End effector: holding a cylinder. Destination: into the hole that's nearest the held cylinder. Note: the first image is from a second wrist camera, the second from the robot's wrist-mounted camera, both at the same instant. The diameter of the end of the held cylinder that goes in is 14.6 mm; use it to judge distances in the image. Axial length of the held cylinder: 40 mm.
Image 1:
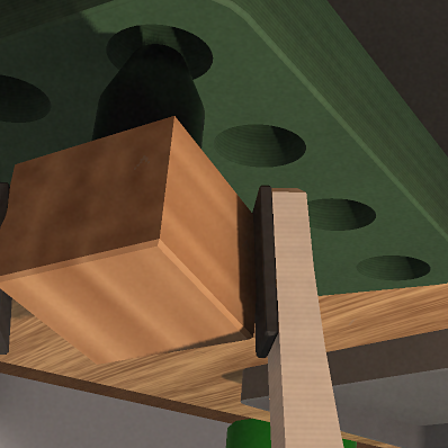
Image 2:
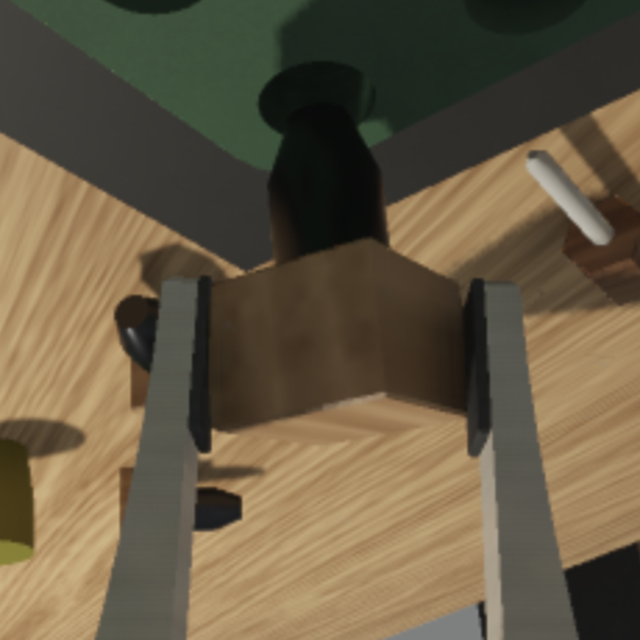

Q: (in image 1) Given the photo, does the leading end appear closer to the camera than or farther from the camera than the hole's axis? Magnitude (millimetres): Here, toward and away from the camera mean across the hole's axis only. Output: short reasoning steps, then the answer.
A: Image 1: leading end at (157, 64), hole at (159, 55)
Image 2: leading end at (318, 118), hole at (317, 102)
Let g be the gap along the axis, d the offset away from image 1's camera, and s the offset to the right in image 1
s ≈ -0.1 mm
In image 1 it looks 1.2 mm out along the axis: 0.85 g + 0.53 d = 1.2
In image 2 it looks 1.9 mm out along the axis: 0.77 g - 0.64 d - 0.06 s = 1.9
Solving: g = 1.9 mm, d = -0.7 mm
So: 0.7 mm closer
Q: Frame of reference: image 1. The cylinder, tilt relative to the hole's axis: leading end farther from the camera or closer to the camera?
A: farther
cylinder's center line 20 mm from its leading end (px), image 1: (142, 177)
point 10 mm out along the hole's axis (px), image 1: (151, 117)
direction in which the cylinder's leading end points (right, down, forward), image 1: [0.12, -0.85, 0.52]
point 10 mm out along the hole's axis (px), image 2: (323, 166)
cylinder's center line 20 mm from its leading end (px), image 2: (333, 266)
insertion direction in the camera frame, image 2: [-0.09, -0.90, 0.42]
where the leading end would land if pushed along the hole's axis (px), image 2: (317, 106)
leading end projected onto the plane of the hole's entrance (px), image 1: (159, 52)
